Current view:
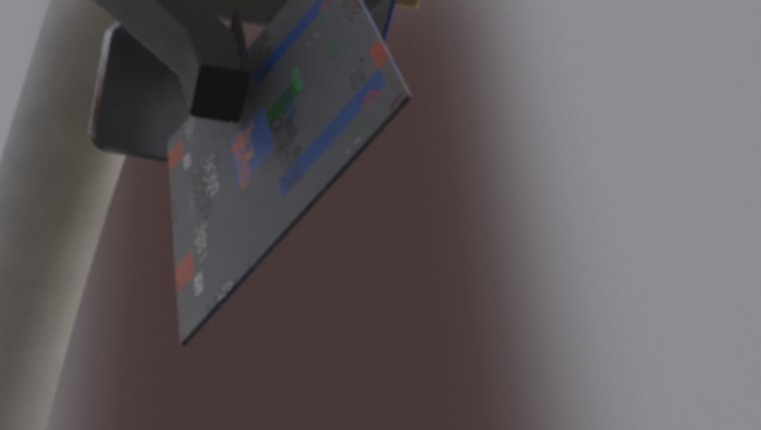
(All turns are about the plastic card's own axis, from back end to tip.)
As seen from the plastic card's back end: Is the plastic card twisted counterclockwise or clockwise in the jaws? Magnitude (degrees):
counterclockwise, 28 deg
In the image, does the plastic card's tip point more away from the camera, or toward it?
toward
